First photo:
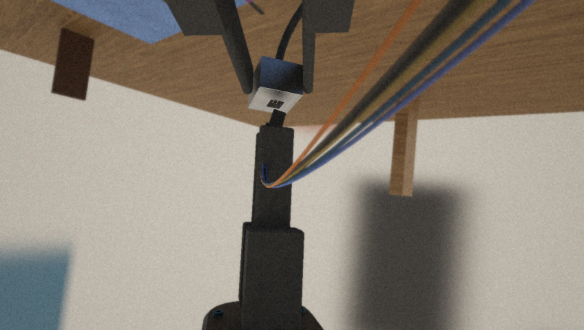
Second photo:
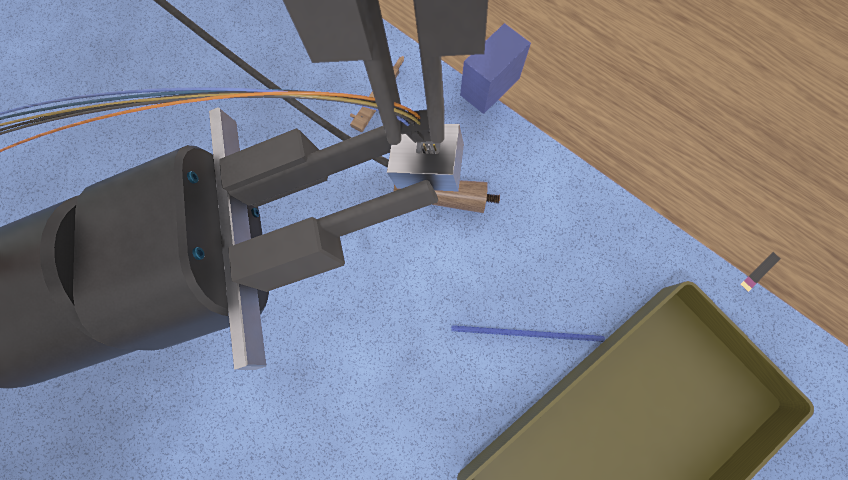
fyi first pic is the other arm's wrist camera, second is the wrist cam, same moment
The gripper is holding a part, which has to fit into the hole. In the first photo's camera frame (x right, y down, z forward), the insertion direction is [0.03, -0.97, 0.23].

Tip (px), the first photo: (278, 114)
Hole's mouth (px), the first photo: (275, 104)
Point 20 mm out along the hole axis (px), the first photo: (273, 141)
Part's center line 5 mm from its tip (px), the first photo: (276, 122)
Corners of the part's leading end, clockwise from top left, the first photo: (274, 108), (286, 112), (283, 119), (271, 115)
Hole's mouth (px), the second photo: (428, 145)
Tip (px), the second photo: (424, 133)
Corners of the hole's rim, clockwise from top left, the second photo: (418, 136), (441, 136), (439, 153), (415, 153)
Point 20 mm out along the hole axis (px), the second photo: (417, 116)
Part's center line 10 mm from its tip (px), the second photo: (417, 125)
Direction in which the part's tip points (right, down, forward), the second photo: [0.23, 0.04, 0.97]
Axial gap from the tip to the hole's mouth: 5.4 mm
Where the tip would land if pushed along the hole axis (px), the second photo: (427, 140)
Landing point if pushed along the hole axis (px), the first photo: (279, 104)
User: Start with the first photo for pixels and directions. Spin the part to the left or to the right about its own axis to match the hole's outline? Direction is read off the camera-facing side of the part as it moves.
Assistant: Right
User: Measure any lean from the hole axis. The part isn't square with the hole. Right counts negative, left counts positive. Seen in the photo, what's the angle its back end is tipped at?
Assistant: 13°
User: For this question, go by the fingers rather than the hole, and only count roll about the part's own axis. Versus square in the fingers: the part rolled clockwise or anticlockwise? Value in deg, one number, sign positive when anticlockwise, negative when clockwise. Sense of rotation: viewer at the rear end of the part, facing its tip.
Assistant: 1
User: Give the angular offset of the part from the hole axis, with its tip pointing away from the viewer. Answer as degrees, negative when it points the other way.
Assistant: 5
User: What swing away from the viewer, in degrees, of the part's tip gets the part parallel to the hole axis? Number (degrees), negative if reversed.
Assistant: -5
